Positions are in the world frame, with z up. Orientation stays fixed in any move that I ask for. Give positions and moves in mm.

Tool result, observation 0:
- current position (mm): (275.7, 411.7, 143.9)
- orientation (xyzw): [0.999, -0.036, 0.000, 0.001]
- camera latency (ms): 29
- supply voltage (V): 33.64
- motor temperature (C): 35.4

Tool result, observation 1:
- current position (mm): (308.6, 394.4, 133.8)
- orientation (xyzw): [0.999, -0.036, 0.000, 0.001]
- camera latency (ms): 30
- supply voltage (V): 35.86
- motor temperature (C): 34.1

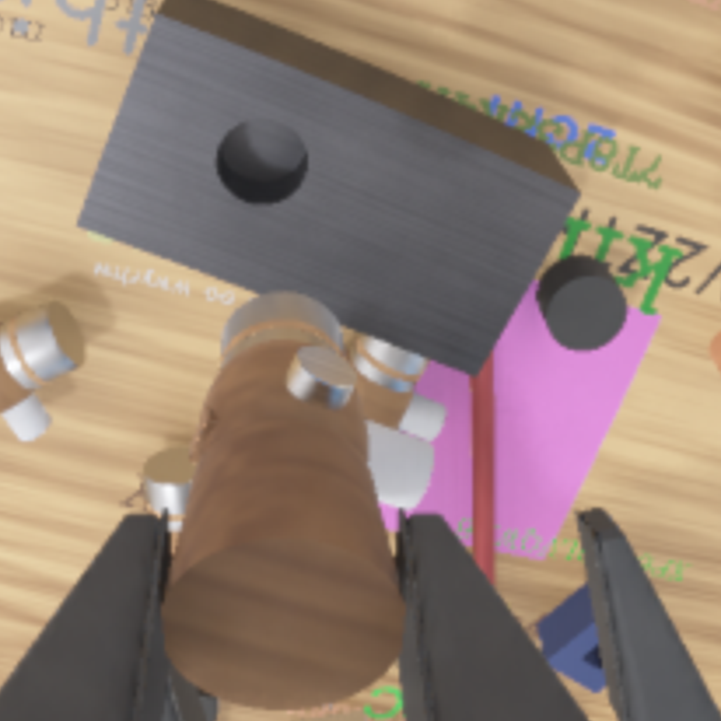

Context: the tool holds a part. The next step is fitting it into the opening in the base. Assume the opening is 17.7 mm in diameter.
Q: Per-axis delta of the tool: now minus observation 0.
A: (32.9, -17.3, -10.1)
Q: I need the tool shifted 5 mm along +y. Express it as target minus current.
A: (0.0, 5.0, 0.0)
